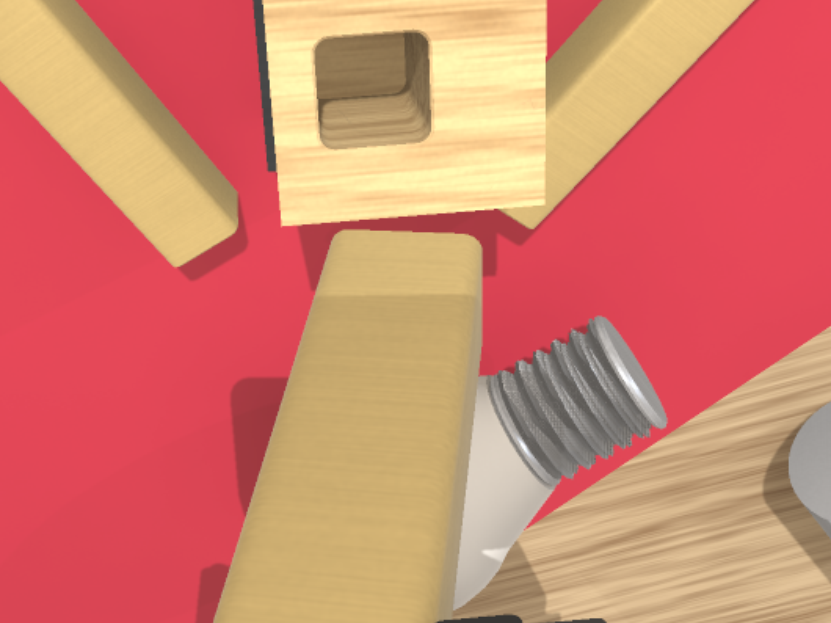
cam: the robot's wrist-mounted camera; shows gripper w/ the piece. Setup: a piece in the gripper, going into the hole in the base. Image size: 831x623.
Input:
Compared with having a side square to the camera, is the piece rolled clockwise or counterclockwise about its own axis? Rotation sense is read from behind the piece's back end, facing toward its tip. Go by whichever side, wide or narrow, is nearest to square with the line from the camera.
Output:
counterclockwise
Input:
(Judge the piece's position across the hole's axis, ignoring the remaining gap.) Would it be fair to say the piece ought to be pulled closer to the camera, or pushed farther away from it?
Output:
pulled
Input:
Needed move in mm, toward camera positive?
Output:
9.2 mm
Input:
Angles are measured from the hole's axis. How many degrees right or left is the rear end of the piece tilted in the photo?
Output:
18° left.
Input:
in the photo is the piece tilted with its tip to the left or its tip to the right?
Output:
right
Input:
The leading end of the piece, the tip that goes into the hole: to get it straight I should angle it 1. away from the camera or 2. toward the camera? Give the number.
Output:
1
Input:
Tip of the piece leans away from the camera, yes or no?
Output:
No
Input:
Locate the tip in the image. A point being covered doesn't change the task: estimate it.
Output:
x=408, y=290
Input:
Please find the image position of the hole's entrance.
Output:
x=373, y=92
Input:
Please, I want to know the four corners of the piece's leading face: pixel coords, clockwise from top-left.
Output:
x=334, y=230, x=478, y=235, x=478, y=348, x=344, y=340
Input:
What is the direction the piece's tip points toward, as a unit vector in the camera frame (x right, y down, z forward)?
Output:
[0.18, -0.57, 0.80]
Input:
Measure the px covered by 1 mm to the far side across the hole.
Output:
7.1
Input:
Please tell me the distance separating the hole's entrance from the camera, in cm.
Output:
15.7 cm
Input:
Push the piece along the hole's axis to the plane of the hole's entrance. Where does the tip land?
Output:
x=368, y=163
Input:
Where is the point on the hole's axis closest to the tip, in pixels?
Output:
x=417, y=198
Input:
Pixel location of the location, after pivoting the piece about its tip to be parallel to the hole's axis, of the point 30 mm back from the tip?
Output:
x=456, y=443
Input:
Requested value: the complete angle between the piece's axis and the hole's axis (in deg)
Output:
19 deg
